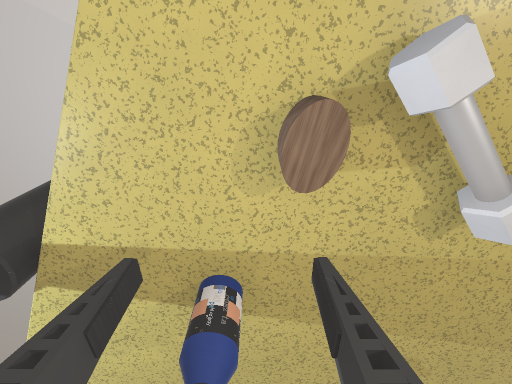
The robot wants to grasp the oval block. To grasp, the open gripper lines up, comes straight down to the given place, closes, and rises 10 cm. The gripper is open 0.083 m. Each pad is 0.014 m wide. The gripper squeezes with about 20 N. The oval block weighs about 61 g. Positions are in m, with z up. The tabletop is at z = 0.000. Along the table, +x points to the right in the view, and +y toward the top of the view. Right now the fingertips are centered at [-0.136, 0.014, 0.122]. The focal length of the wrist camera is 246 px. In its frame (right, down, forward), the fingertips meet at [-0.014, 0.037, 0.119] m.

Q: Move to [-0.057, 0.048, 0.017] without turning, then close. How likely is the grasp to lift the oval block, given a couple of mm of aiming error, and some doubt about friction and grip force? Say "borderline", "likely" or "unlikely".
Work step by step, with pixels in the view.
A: Open fingertips: [286, 145] and [388, 144]
Their height above the table: 0.017 m
Way in: a finger hits the oval block at [289, 143].
Answer: unlikely
